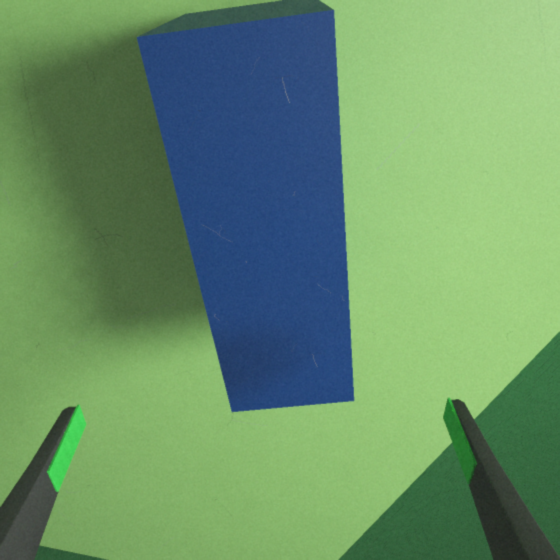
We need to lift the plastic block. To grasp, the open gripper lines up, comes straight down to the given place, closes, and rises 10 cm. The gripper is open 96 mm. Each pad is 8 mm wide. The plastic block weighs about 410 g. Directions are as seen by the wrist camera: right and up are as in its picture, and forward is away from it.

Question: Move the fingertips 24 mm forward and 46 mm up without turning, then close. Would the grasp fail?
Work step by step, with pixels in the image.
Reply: Open fingertips: (115, 247) and (420, 241)
Their height above the table: 68 mm
Way in: clear.
The fingers overlap it by 6 mm from their tips.
Width at the pads: 47 mm
Once gripped, the pads press on it about 5° from head-on.
Weight: about 410 g
Center of mass: (271, 210), 3 mm horizontally from the middle of where it's gripped
The pads can hold that.
Answer: No.

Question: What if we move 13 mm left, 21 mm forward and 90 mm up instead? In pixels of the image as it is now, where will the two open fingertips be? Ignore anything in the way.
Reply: (70, 103) and (381, 97)

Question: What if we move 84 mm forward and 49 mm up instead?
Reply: (161, 249) and (379, 244)

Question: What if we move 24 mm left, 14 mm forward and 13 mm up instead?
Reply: (21, 357) and (347, 351)

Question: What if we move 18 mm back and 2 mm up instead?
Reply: (50, 425) and (472, 417)

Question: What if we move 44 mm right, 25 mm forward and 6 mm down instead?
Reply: (255, 410) and (558, 404)

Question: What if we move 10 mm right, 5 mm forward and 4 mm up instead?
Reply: (126, 394) and (474, 387)

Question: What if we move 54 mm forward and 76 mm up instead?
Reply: (141, 172) and (395, 167)
